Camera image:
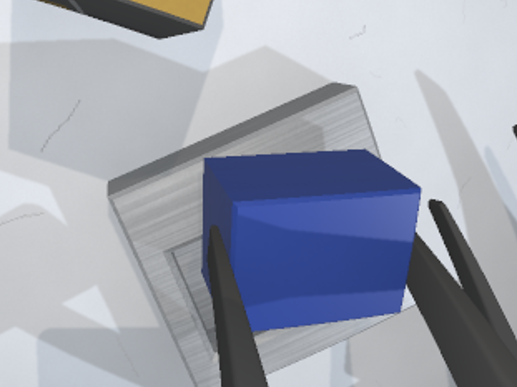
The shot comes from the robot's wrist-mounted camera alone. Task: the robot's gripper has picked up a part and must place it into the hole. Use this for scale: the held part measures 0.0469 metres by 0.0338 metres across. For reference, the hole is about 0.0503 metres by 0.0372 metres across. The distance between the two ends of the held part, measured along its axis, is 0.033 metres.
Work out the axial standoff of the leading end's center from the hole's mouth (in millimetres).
7 mm
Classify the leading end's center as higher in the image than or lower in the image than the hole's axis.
Higher
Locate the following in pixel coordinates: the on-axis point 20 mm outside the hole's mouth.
[289, 301]
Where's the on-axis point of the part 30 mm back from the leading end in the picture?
[322, 258]
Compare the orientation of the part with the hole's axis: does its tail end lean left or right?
Right
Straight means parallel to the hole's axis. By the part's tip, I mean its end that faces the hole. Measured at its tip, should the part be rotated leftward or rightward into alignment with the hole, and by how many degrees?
Rightward, 3°
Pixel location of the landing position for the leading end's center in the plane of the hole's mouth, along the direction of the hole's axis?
[277, 203]
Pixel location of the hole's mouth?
[271, 274]
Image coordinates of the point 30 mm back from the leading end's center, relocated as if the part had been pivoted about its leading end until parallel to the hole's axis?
[317, 244]
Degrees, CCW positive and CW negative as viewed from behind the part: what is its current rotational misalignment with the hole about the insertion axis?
-22°
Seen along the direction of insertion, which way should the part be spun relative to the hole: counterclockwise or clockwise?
It should be spun counterclockwise.
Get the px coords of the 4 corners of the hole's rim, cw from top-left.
[171, 254], [327, 185], [361, 291], [215, 356]
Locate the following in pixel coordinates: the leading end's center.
[283, 210]
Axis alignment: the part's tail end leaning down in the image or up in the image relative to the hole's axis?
Down
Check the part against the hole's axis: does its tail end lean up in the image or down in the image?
Down
